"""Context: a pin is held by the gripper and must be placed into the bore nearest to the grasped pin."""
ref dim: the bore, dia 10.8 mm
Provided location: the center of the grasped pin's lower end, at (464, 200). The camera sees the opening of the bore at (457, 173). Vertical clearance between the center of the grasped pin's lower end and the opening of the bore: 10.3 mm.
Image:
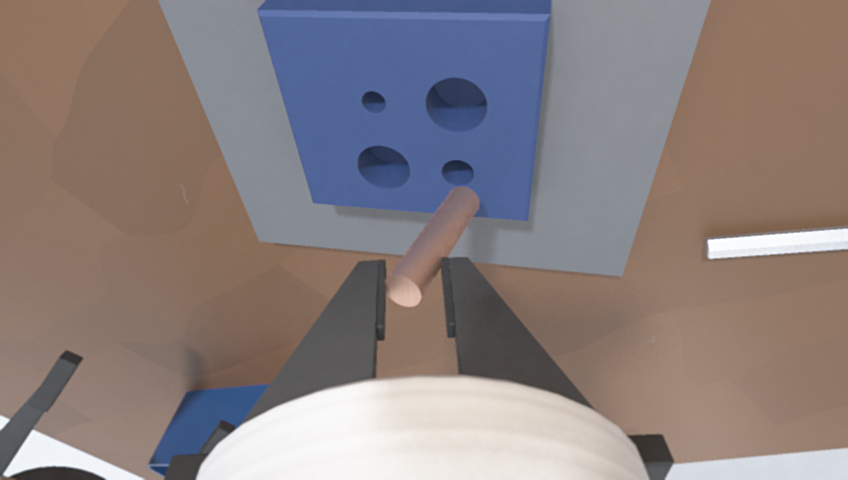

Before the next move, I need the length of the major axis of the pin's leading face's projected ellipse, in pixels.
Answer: 33 px
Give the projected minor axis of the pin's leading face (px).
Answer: 26 px
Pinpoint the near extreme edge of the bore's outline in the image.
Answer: (460, 160)
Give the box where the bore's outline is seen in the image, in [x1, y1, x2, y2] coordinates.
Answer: [441, 159, 473, 185]
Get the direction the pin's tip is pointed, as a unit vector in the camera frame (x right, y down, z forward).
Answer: [0.40, -0.55, 0.73]
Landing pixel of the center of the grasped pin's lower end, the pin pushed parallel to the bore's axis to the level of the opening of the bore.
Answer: (468, 179)
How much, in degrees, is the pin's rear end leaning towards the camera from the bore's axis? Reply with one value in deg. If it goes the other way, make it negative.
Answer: 8
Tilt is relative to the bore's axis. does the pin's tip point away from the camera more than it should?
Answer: yes
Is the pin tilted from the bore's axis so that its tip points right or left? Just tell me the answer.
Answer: Right
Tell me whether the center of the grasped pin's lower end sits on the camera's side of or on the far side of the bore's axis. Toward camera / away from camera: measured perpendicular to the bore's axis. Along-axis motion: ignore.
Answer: Far side
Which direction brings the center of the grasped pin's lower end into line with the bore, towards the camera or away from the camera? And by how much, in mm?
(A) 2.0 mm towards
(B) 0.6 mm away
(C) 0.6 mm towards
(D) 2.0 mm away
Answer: A
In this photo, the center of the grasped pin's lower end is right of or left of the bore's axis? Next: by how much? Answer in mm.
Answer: Right, 3.8 mm
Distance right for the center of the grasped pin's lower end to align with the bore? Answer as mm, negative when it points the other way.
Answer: -3.8
